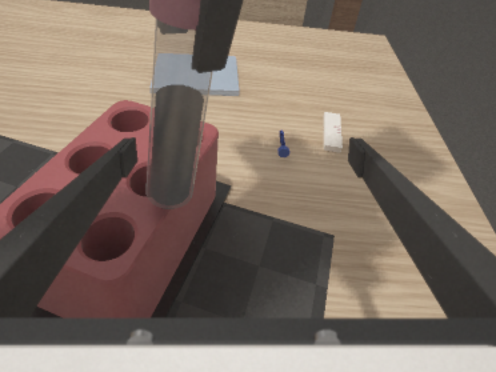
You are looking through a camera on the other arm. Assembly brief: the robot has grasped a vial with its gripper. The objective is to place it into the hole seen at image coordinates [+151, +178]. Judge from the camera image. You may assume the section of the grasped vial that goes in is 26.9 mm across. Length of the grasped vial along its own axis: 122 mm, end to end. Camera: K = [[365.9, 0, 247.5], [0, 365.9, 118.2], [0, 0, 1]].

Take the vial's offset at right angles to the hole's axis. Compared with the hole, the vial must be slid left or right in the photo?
Left
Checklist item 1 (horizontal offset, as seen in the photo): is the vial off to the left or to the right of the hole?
Right
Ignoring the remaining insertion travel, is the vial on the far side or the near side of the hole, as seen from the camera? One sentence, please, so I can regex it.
It is on the near side.
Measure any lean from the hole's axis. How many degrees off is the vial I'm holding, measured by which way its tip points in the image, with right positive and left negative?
-7°
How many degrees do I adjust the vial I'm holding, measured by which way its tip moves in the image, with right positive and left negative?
7°
